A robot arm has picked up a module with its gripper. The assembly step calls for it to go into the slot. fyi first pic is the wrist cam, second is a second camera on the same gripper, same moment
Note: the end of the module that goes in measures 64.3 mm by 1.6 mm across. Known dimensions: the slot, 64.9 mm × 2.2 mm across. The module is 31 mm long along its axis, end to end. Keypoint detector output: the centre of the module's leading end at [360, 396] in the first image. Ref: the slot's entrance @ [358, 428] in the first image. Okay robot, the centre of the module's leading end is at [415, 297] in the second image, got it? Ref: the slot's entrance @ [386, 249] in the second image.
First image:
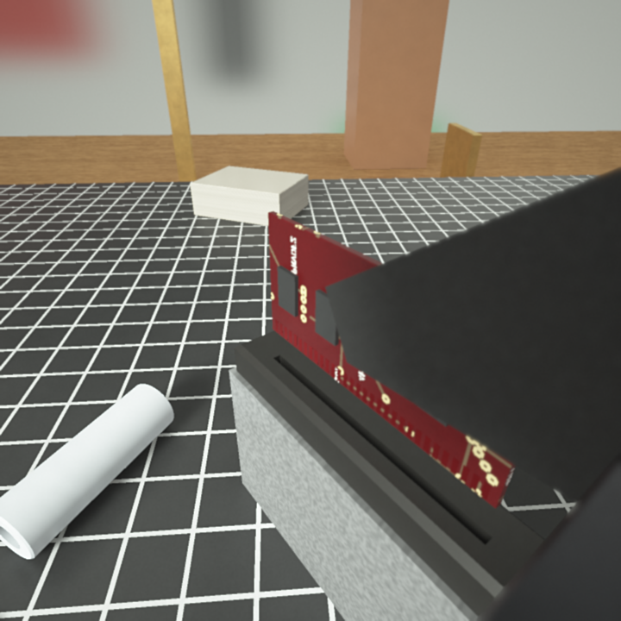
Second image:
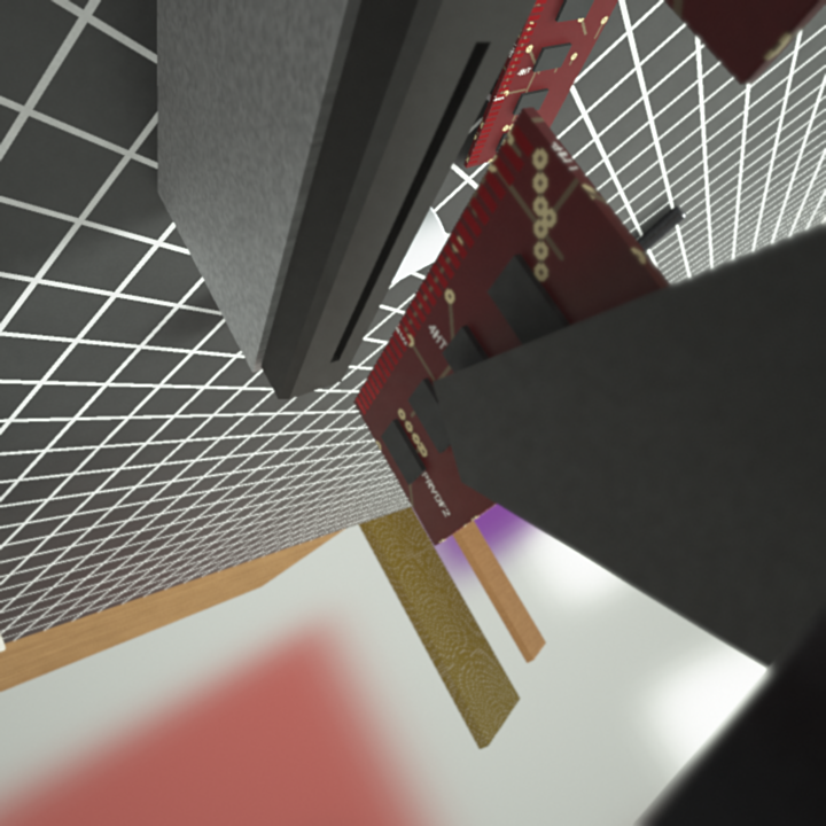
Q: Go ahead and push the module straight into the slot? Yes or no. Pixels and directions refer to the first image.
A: Yes. It's lined up and straight, so slide it straight in.
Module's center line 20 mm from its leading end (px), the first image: [368, 316]
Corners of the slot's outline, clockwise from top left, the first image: [274, 359], [281, 356], [489, 534], [482, 542]
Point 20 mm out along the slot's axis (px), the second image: [454, 356]
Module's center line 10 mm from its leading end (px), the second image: [450, 352]
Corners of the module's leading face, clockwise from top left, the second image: [516, 116], [526, 115], [361, 395], [354, 398]
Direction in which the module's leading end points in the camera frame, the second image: [-0.49, -0.83, 0.25]
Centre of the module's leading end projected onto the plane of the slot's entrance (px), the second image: [386, 250]
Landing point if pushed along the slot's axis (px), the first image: [358, 427]
